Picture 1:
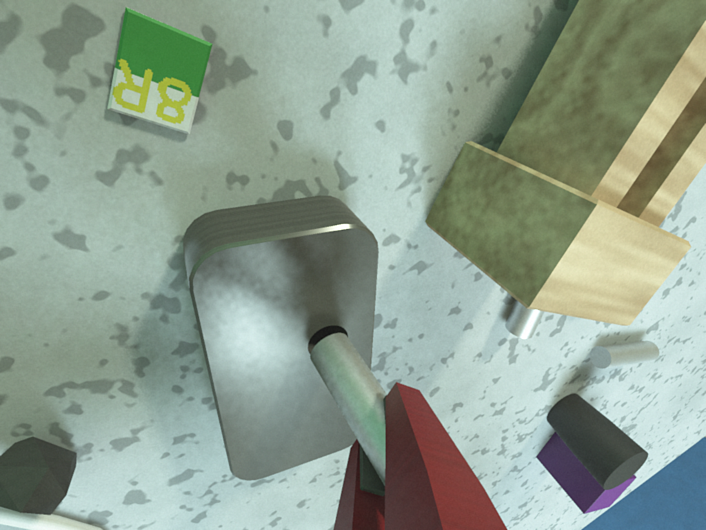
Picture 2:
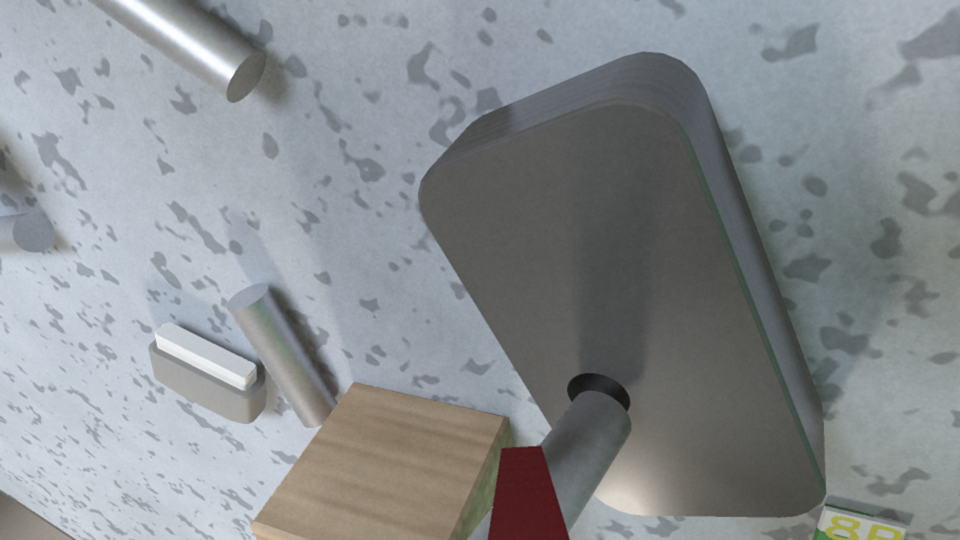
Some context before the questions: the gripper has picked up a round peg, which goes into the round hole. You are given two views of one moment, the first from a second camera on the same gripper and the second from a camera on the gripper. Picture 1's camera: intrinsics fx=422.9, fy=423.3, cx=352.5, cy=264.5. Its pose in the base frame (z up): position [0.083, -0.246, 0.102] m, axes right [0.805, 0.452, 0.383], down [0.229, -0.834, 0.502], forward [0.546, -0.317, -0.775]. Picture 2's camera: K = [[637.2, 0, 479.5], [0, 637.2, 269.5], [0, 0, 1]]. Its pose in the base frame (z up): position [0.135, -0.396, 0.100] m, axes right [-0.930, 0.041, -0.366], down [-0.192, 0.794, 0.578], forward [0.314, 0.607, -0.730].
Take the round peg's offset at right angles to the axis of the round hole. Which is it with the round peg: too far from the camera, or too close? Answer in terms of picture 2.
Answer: Too far from the camera, 1 mm.

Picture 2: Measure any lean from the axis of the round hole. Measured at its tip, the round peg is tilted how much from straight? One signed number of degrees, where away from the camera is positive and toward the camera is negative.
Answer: +4°

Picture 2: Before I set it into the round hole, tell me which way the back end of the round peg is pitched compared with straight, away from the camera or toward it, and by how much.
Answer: Toward the camera by 4°

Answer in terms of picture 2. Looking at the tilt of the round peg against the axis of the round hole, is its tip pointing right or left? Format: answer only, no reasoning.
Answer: right

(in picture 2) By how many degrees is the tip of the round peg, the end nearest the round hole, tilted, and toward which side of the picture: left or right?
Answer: 13° to the right
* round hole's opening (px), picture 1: [328, 342]
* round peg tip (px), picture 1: [329, 348]
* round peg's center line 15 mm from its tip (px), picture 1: [357, 393]
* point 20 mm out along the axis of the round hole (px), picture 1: [356, 395]
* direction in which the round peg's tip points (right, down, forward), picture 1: [-0.50, -0.61, 0.61]
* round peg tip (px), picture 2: [601, 417]
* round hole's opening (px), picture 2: [598, 396]
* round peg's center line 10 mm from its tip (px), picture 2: [576, 452]
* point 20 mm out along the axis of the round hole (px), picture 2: [569, 485]
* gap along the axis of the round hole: 4 mm
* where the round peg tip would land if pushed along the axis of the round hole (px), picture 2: [606, 401]
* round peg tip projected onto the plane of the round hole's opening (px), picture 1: [324, 339]
